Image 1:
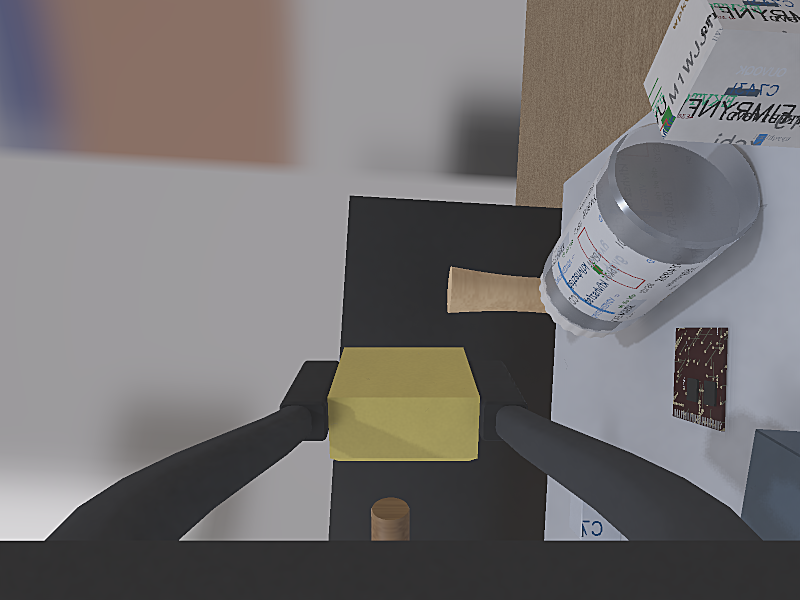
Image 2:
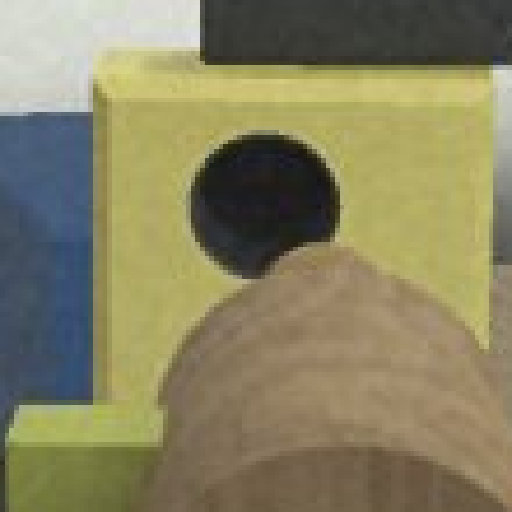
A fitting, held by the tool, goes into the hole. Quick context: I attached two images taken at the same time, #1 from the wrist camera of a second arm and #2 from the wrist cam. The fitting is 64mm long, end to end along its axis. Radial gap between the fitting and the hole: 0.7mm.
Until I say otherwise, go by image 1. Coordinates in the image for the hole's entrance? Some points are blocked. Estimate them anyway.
[380, 425]
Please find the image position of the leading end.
[390, 508]
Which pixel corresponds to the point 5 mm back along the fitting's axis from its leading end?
[390, 525]
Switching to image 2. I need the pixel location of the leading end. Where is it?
[322, 307]
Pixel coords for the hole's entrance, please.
[264, 207]
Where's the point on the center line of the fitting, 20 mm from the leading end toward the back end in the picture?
[327, 388]
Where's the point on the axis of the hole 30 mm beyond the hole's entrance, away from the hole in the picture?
[261, 304]
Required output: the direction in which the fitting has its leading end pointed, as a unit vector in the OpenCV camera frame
[-0.01, -0.23, 0.97]
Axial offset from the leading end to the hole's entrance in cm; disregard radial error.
2.12 cm
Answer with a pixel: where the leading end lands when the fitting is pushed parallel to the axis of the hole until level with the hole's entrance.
[318, 238]
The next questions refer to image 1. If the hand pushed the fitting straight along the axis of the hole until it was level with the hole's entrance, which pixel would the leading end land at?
[389, 433]
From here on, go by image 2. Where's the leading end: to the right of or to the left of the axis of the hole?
right
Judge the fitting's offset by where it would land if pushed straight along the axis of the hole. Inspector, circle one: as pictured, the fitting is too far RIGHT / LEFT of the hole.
Right
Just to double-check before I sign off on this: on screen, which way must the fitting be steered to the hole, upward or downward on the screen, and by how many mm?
Upward, 2.6 mm
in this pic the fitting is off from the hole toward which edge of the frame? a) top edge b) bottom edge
b
